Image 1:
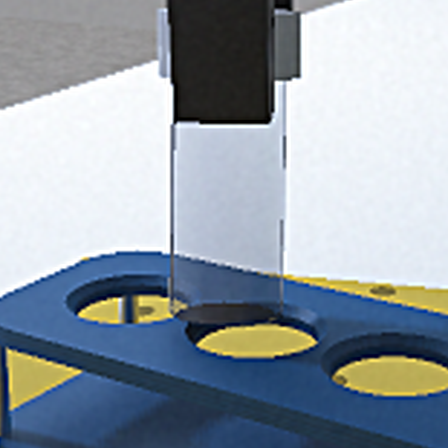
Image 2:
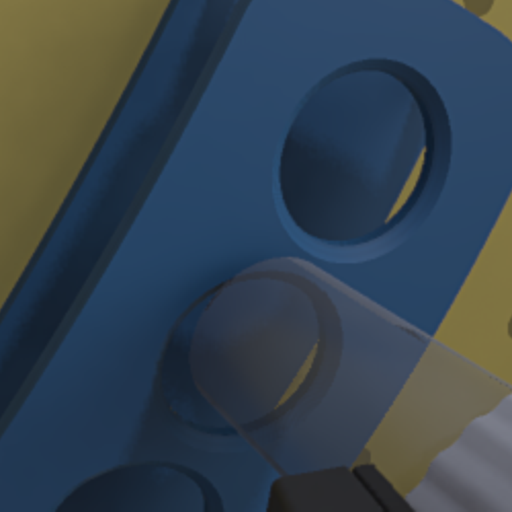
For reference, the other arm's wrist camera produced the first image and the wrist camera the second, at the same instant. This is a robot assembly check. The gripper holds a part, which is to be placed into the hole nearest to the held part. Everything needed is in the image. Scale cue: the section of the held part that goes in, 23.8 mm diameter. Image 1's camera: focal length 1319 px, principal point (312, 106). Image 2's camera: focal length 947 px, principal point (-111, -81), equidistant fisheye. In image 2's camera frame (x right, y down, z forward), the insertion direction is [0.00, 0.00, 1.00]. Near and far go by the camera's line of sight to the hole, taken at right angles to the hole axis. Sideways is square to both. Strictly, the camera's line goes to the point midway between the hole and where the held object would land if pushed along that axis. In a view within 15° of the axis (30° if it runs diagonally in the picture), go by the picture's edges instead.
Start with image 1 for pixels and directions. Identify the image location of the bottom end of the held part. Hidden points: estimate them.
(226, 314)
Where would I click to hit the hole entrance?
(256, 328)
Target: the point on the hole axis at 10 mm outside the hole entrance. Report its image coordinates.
(256, 283)
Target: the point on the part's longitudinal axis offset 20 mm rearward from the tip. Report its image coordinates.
(227, 221)
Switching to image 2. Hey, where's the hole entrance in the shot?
(250, 365)
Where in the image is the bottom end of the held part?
(262, 333)
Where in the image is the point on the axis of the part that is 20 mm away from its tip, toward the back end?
(338, 394)
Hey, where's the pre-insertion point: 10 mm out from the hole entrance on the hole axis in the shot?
(275, 396)
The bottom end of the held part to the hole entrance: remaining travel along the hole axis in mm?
2.8 mm
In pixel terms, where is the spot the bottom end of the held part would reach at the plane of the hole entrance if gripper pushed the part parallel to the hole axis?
(255, 326)
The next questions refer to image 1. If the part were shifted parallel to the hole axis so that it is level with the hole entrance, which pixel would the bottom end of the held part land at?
(226, 327)
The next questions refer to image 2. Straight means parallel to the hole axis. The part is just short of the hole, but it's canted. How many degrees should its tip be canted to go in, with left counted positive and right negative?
-6°
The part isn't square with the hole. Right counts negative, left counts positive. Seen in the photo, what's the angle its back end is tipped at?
-6°
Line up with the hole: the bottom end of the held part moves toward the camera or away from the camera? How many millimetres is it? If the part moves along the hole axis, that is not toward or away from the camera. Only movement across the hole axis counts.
4.8 mm away
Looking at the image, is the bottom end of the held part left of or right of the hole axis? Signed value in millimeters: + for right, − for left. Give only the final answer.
4.2
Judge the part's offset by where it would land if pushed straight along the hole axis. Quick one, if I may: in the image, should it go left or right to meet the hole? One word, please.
left
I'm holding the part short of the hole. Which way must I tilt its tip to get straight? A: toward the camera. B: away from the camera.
B
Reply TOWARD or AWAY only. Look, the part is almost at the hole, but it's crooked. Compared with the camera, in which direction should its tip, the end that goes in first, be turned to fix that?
AWAY
